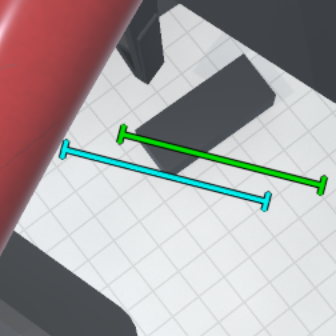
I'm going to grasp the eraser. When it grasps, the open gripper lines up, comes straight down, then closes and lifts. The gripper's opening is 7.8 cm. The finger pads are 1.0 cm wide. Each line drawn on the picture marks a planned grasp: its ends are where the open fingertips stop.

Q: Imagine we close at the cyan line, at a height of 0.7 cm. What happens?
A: It slips out as the fingers close.
